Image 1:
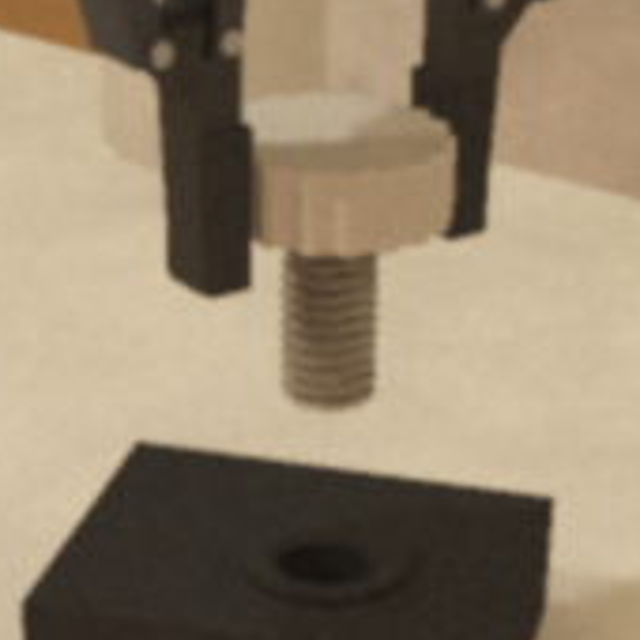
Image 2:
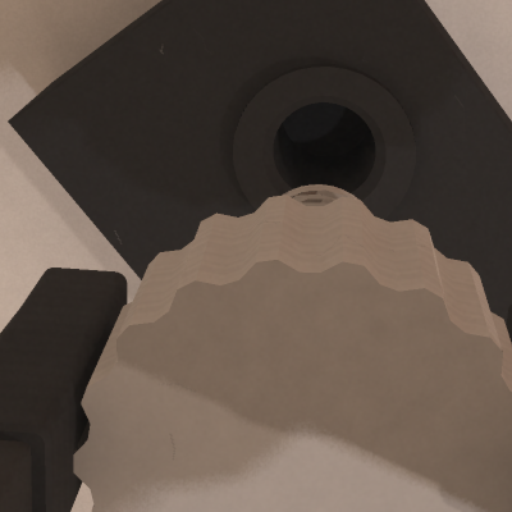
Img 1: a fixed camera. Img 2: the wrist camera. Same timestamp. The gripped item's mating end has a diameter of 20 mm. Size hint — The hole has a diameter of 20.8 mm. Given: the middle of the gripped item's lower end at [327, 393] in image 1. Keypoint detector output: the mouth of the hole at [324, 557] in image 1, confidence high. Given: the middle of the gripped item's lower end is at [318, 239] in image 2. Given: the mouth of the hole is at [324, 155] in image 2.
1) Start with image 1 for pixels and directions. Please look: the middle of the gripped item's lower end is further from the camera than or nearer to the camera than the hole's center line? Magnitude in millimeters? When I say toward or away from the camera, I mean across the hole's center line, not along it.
0 mm
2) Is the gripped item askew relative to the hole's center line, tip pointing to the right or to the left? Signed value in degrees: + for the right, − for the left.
0
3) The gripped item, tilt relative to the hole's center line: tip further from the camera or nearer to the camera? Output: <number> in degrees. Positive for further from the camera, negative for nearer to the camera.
0
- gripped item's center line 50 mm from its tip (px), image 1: [331, 153]
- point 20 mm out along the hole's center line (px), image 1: [326, 472]
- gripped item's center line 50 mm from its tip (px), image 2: [307, 446]
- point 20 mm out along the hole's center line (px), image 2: [321, 194]
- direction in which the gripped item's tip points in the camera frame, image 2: [0.04, -0.24, 0.97]
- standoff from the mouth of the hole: 38 mm
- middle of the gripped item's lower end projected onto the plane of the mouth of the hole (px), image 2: [323, 155]
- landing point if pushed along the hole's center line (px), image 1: [324, 557]
